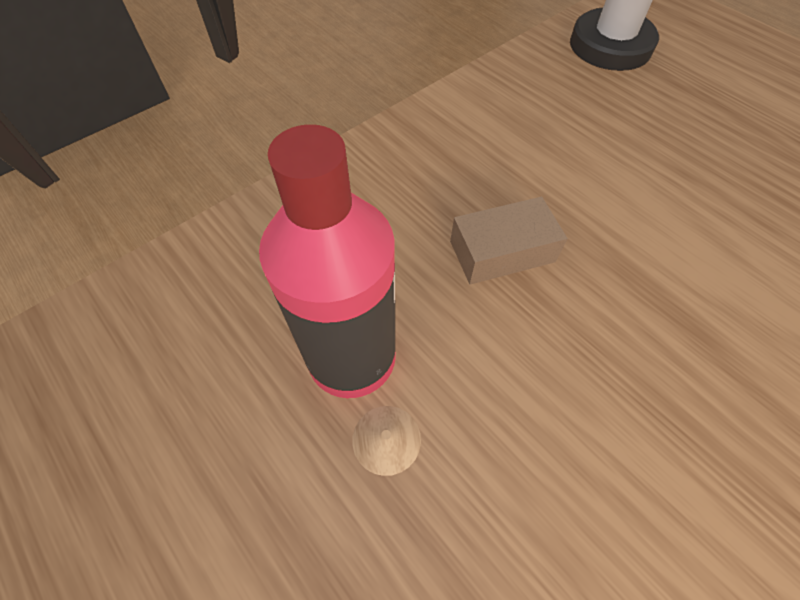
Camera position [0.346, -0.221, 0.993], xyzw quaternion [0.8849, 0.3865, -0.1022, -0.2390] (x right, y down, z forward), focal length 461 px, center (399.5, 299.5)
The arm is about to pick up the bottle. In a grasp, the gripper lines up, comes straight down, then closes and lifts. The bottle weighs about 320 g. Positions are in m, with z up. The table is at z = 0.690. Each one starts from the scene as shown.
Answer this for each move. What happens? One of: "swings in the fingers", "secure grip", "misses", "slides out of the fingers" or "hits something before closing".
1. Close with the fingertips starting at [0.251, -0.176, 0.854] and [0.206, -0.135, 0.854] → secure grip
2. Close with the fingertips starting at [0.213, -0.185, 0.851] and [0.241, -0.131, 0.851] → secure grip
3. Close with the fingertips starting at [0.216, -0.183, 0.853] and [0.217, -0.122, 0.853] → slides out of the fingers
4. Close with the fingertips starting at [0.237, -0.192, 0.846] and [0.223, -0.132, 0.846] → secure grip
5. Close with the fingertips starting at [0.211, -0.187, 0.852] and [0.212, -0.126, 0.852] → slides out of the fingers
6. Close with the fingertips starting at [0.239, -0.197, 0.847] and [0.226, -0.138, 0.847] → secure grip
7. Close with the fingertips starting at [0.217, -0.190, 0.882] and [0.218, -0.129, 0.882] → misses
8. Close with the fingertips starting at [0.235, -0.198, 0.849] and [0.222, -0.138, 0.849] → secure grip
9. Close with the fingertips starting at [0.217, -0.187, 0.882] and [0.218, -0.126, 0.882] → misses
